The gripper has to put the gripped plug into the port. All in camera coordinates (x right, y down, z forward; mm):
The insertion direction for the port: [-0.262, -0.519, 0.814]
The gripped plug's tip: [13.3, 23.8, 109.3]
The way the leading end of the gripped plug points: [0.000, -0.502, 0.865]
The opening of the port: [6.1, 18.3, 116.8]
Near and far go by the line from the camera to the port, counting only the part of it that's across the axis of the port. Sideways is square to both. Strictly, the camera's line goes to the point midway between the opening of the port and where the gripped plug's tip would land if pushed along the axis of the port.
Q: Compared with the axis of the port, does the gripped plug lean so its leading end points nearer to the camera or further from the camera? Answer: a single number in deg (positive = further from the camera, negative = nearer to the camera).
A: 8
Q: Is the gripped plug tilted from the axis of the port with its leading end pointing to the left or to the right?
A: Right
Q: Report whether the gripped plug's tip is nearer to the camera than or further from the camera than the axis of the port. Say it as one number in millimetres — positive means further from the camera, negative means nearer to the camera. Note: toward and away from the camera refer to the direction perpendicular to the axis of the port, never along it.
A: 2.2
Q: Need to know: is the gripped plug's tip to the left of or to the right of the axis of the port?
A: Right
